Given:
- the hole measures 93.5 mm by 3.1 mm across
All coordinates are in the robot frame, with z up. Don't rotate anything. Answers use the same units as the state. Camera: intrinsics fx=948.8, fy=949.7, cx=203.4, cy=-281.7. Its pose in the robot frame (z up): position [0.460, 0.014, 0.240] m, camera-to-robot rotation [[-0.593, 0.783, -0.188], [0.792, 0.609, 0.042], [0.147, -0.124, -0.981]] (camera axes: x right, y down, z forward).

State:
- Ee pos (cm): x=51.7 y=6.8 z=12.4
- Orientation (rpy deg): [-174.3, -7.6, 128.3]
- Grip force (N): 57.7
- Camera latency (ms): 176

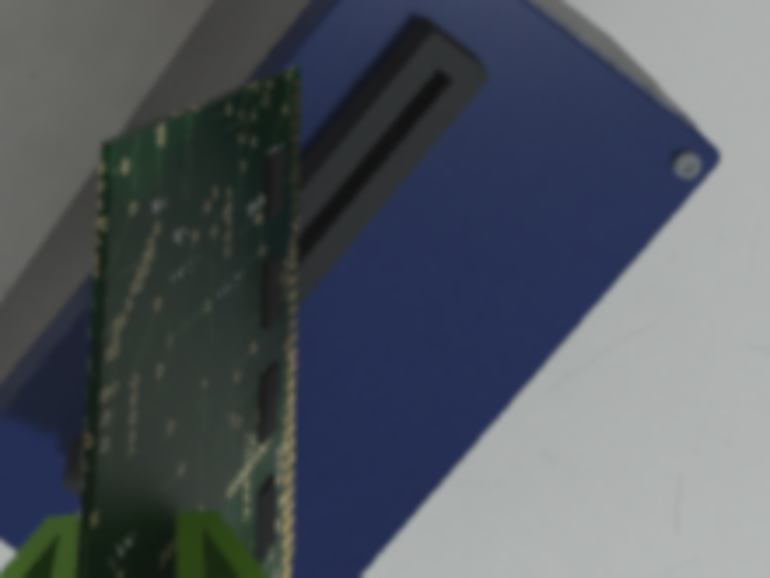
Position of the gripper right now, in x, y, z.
x=51.7 y=6.8 z=12.4
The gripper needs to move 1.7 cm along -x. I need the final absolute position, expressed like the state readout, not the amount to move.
x=50.0 y=6.8 z=12.4
